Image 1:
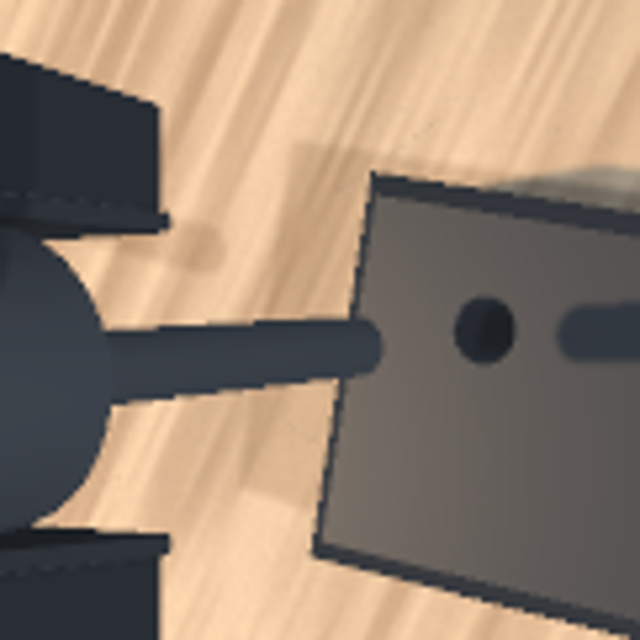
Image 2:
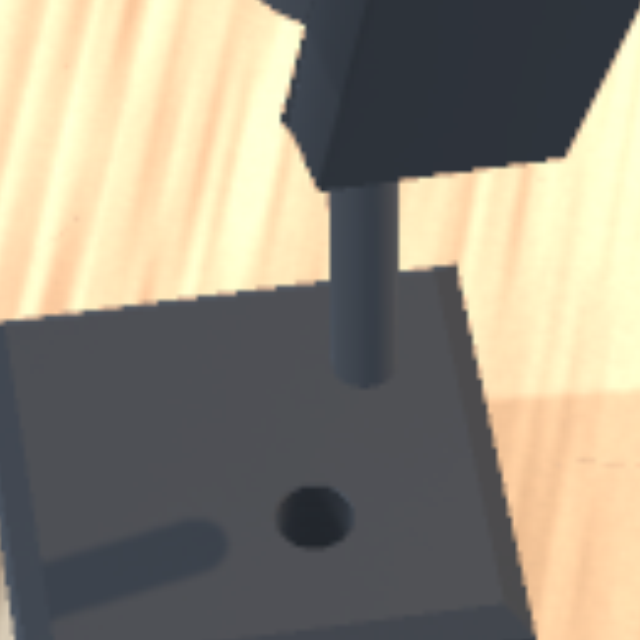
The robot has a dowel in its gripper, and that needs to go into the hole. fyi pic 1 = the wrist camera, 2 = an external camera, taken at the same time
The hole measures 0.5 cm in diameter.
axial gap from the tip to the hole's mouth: 13.0 mm
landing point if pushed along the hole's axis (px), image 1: (437, 349)
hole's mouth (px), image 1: (484, 330)
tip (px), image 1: (356, 346)
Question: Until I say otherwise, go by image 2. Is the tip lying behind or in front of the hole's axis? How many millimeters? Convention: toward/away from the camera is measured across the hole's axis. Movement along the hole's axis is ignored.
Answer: 2.6 mm behind
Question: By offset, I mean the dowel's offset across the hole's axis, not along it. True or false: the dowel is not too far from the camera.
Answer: False
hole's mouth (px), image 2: (314, 516)
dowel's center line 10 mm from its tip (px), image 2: (363, 257)
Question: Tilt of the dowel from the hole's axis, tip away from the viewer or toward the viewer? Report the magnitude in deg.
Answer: 3.6° toward
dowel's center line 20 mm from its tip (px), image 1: (192, 360)
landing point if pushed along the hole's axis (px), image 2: (365, 483)
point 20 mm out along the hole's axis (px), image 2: (311, 328)
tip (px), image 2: (364, 362)
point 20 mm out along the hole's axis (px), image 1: (358, 322)
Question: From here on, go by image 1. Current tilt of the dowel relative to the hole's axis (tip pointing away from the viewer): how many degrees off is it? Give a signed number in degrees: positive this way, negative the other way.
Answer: -0.8
